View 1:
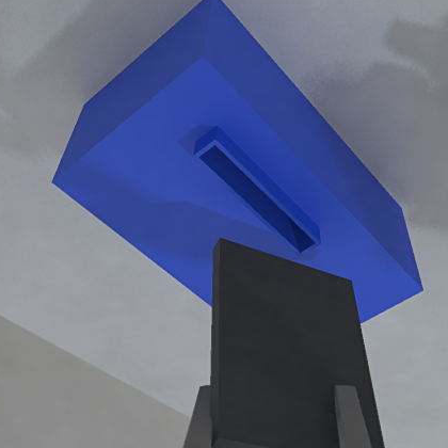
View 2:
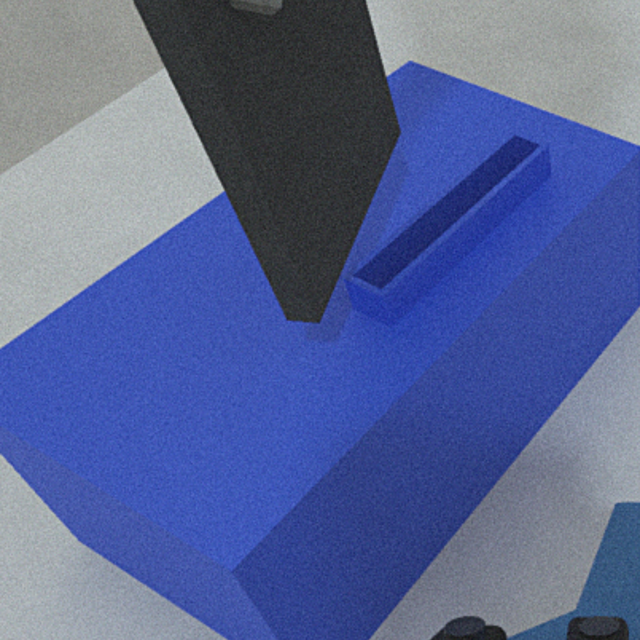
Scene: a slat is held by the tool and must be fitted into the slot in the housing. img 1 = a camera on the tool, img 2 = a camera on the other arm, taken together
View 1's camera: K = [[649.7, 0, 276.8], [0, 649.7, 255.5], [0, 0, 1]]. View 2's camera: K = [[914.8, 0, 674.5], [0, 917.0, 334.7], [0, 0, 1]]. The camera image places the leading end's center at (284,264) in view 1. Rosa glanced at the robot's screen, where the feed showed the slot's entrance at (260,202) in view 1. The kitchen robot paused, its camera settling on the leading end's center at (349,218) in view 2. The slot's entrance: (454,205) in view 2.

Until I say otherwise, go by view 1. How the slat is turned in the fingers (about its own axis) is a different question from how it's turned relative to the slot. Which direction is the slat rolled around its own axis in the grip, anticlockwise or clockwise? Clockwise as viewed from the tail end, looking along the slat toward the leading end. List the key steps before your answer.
Across its leading end, its midline runs from (216,242) to (347,285)
Square in the fingers, that would run from (210,267) to (357,261)
So it's rolled about 27° clockwise
Answer: Clockwise

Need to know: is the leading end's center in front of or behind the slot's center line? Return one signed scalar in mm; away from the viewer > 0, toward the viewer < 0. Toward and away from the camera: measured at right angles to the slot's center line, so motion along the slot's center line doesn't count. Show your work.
View 1: leading end at (284,264), slot at (260,202)
View 2: leading end at (349,218), slot at (454,205)
Let g be the gap along the axis, d the offset away from view 1's camera, and s the offset to the right in view 1
s ≈ 7.5 mm
In view 1 it looks 20.7 mm out along the axis: 0.6 g + 0.8 d - 0.02 s = 20.7
In view 2 it looks 0.4 mm out along the axis: 0.77 g - 0.08 d - 0.63 s = 0.4
Solving: g = 8.7 mm, d = 19.5 mm
Answer: 19.5

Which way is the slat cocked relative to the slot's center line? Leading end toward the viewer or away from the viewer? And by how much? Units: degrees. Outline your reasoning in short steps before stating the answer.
If it were straight, the slat would be seen about 42° from end-on
It's seen about 44° from end-on
Its tail end leans 44 - 42 = 2° away from the viewer, so its leading end points toward the viewer
Answer: Toward, 2°

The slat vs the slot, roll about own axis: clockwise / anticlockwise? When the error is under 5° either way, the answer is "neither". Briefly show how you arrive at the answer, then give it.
Across its leading end, its midline runs from (216,242) to (347,285)
Matched to the slot, that would run from (235,222) to (327,301)
So it's rolled about 24° anticlockwise
Answer: Anticlockwise

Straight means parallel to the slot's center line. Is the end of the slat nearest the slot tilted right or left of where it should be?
left

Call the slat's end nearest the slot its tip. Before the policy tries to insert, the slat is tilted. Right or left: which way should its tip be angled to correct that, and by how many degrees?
Right, 2 degrees
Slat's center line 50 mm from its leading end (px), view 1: (296,389)
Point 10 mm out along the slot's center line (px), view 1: (260,221)
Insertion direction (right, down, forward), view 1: [-0.02, -0.66, 0.75]
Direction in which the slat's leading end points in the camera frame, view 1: [-0.06, -0.69, 0.73]
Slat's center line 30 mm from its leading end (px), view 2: (300,78)
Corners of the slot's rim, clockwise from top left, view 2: (352,275), (514,134), (540,145), (381,289)
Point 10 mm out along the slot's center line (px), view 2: (446,165)
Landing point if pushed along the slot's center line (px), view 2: (360,253)
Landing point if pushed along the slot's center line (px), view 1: (283,248)

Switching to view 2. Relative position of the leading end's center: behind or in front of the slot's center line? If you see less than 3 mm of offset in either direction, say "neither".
In front

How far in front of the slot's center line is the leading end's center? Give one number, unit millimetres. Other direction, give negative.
8.5
